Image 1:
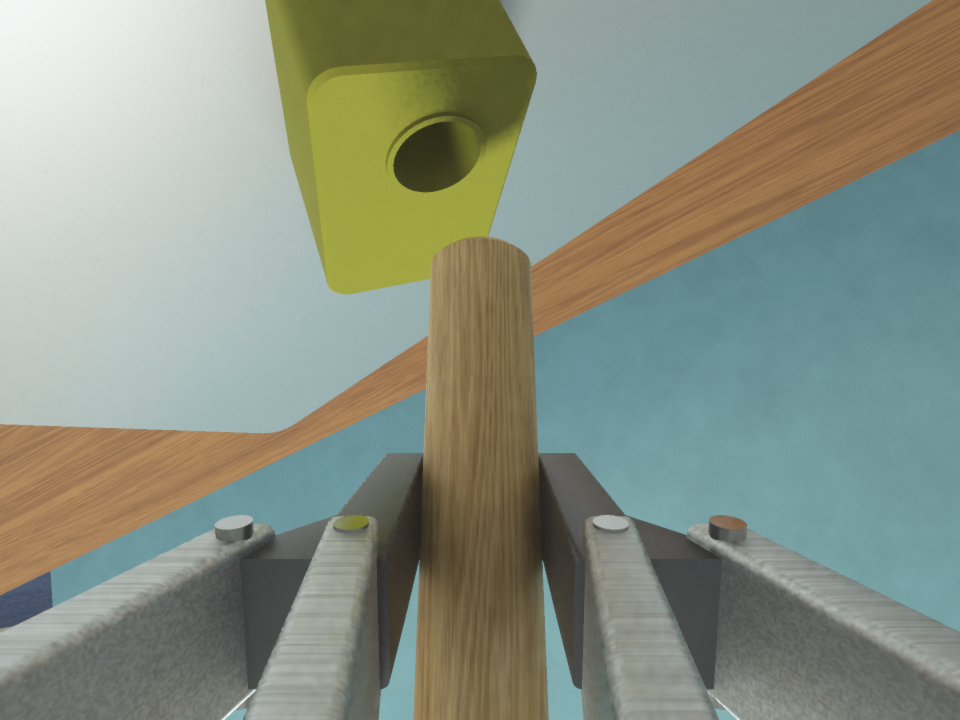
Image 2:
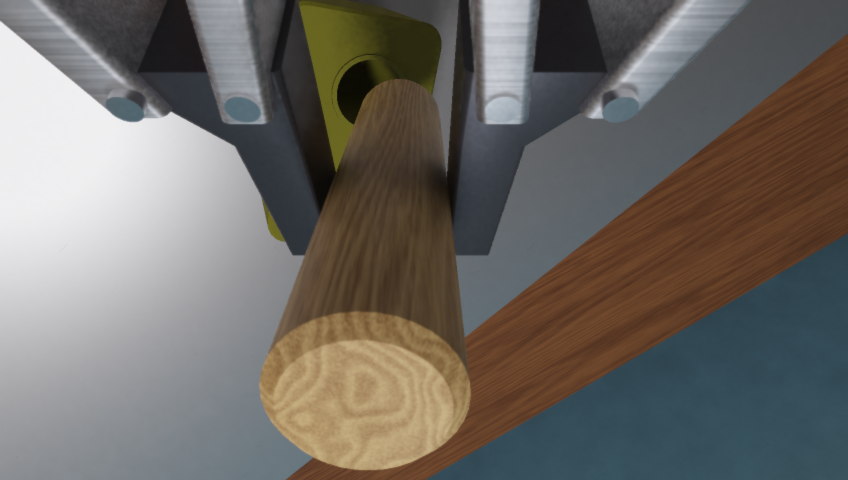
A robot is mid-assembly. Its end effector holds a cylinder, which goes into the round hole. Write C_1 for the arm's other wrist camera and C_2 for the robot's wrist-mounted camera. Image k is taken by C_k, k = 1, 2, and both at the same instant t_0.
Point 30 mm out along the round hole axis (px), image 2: (396, 118)
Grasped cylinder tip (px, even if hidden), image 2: (399, 118)
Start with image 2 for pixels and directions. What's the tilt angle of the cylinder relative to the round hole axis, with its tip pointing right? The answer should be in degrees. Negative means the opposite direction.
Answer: 20
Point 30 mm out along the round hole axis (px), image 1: (476, 252)
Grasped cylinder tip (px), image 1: (481, 260)
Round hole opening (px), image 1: (437, 159)
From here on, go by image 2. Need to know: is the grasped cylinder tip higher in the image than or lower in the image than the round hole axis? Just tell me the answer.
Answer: Higher
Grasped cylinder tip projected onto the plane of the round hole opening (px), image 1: (437, 156)
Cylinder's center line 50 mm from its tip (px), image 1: (481, 473)
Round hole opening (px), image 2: (370, 95)
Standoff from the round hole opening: 33.2 mm
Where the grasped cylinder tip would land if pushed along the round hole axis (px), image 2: (370, 92)
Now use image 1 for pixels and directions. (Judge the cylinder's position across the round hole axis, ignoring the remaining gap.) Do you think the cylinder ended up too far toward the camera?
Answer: Yes
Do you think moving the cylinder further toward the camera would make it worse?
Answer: Yes
